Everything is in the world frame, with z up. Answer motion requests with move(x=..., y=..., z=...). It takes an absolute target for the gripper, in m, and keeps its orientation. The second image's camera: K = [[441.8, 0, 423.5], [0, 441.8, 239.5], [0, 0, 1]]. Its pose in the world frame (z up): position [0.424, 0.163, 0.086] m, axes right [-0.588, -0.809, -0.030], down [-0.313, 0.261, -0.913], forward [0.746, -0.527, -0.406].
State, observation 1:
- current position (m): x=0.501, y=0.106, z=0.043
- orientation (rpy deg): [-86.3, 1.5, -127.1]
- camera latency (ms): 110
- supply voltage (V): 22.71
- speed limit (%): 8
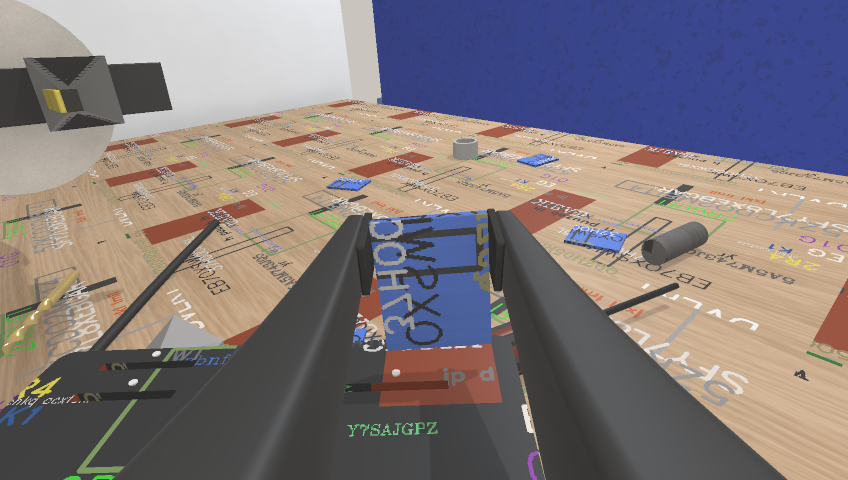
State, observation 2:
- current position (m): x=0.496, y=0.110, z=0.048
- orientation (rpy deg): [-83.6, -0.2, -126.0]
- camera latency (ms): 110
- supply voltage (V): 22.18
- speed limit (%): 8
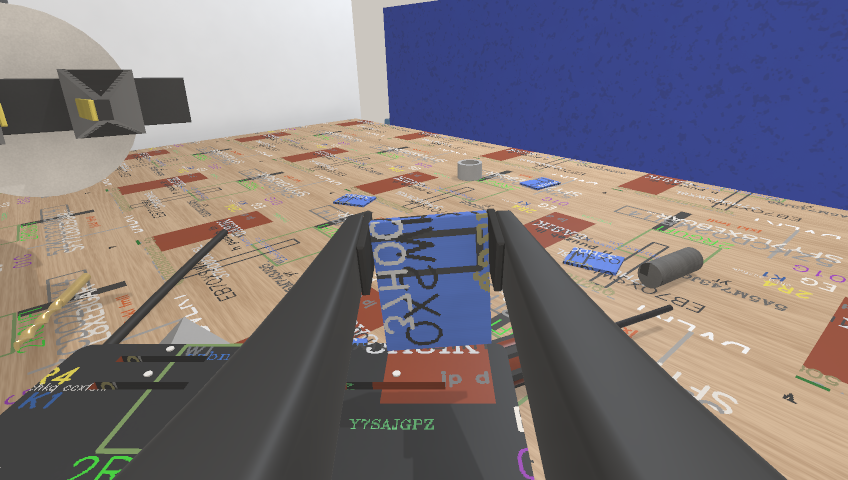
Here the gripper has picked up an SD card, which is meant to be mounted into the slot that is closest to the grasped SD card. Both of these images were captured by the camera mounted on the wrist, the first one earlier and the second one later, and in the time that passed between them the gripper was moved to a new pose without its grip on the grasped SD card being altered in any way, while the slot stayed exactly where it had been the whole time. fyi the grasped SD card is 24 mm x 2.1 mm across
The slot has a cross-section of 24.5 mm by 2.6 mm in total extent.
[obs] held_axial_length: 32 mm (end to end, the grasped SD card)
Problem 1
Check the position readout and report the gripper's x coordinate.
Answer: 0.496
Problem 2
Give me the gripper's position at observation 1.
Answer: x=0.501, y=0.106, z=0.043
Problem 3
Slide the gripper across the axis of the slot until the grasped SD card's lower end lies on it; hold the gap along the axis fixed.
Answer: move(x=0.502, y=0.119, z=0.048)
